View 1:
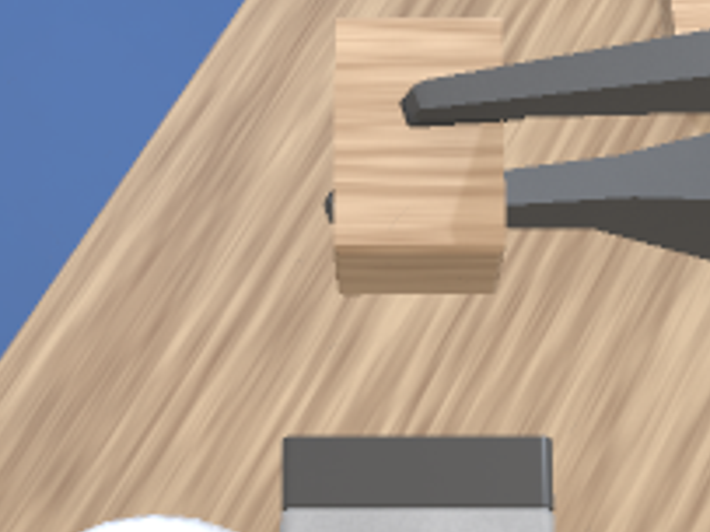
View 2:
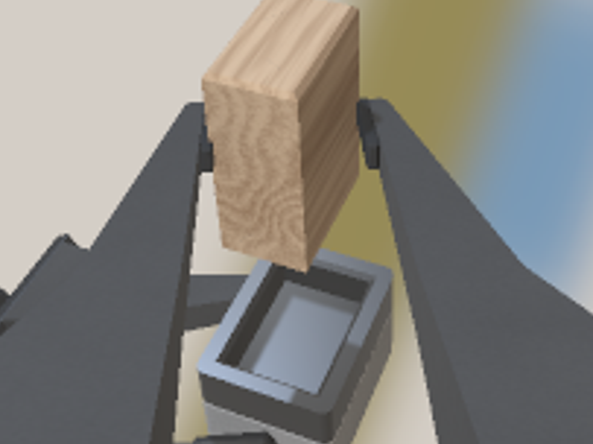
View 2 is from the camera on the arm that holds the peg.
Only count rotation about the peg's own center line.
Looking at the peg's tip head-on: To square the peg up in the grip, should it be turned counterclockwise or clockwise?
Clockwise
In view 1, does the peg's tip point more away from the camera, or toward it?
Toward
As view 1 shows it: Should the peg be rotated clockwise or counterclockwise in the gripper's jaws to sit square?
Clockwise
